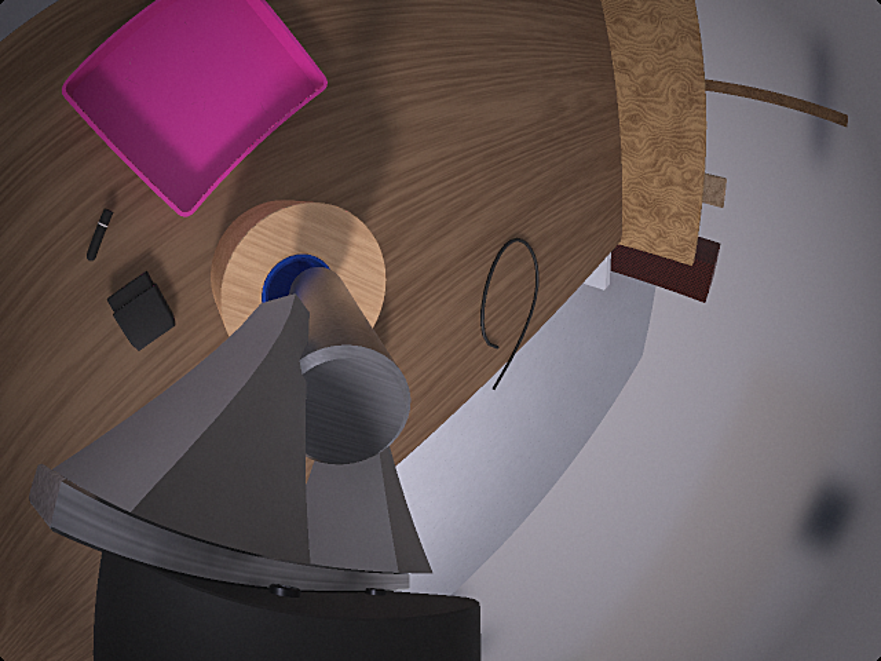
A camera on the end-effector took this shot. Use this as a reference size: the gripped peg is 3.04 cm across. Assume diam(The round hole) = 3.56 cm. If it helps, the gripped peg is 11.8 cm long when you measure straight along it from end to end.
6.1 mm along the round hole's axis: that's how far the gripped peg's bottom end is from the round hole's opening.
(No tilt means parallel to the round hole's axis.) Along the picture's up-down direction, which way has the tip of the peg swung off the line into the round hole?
Downward

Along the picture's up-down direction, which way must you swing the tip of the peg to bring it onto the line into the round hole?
Upward

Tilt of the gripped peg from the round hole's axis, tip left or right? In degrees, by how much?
right, 19°

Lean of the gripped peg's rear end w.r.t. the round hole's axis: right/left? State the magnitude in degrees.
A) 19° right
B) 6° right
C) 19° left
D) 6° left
C
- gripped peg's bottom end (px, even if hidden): (317, 294)
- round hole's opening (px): (300, 294)
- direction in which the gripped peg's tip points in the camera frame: [-0.38, -0.31, 0.87]
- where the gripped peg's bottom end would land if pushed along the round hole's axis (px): (313, 291)
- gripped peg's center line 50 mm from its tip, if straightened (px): (363, 326)
